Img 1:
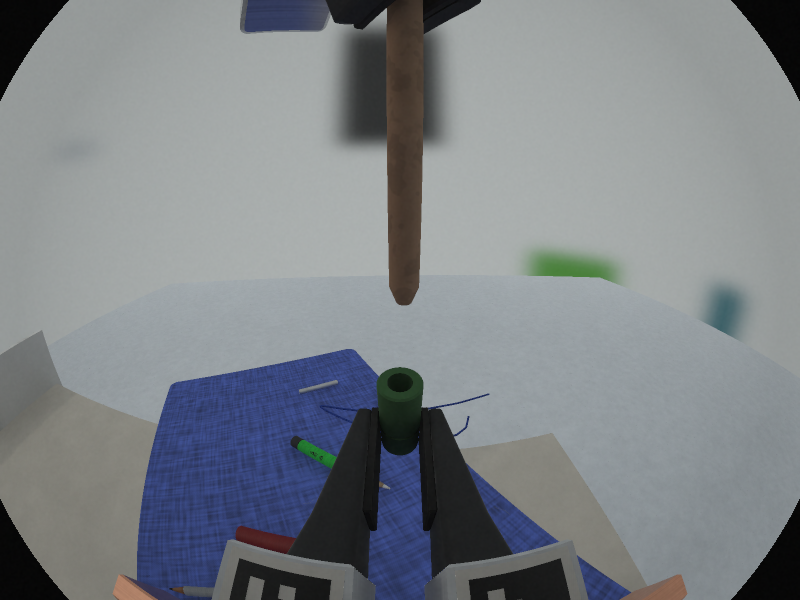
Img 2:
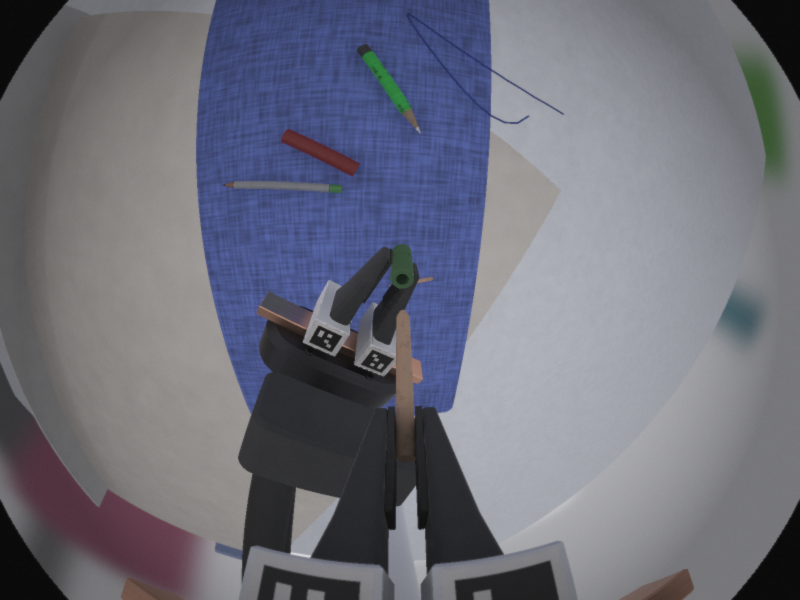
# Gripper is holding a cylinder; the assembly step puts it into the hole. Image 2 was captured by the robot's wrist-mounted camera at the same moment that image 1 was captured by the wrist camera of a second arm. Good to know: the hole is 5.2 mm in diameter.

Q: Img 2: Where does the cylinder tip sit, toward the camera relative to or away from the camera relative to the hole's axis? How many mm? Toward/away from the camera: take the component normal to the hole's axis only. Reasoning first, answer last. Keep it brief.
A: Img 2: tip at (402, 312), hole at (402, 279)
Img 1: tip at (403, 301), hole at (399, 382)
Let g be the gap along the axis, d the offset away from img 2's camera, and s the offset to the right in img 2
s ≈ -0.1 mm
In img 2 it looks 11.5 mm out along the axis: 0.54 g + 0.84 d = 11.5
In img 1 it looks 12.3 mm out along the axis: 0.66 g - 0.62 d + 0.42 s = 12.3
Solving: g = 19.7 mm, d = 1.0 mm
So: away, 1.0 mm

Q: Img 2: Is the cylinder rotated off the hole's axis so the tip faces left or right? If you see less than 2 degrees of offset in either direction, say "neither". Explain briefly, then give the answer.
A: Tip at (402, 312)
50 mm back along its center line: (405, 453)
If it were straight, that would be at (405, 453)
The difference has a component of 0.0 px left
At about 4.48 px/mm, that's 0.0 / 4.48 = 0.0 mm
Its tail end leans asin(0.0 / 50) = 0° that way
So: neither

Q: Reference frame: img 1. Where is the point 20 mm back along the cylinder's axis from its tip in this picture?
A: (404, 166)

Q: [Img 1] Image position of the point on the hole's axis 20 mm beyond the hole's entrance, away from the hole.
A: (399, 295)

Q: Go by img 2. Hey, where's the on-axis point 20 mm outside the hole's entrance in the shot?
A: (403, 310)

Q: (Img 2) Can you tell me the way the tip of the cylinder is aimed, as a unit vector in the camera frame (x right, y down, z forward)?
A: [-0.01, -0.60, 0.80]

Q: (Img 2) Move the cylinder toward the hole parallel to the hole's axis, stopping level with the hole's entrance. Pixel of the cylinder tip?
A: (402, 281)

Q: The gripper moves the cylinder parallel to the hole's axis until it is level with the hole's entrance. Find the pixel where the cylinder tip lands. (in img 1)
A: (403, 386)

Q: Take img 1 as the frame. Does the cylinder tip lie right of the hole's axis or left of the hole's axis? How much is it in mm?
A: right, 0.6 mm
